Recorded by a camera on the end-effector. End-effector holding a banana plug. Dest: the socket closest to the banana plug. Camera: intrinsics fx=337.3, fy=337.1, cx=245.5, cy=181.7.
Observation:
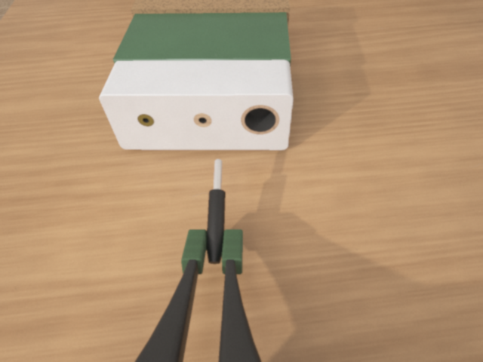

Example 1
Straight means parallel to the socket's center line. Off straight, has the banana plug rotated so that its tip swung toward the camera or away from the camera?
Toward the camera

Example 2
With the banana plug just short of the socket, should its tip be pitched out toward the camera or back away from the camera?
Back away from the camera

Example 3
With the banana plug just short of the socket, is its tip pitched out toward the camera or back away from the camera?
Out toward the camera

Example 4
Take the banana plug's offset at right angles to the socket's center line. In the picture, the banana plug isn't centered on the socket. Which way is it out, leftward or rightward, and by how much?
Rightward, 11.2 mm

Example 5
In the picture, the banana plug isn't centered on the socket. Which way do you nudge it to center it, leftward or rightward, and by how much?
Leftward, 11.2 mm

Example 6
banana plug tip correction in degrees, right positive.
3

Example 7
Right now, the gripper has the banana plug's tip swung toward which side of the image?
Left

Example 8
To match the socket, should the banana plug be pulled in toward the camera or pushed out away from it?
Pushed out

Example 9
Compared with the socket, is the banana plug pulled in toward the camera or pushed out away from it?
Pulled in
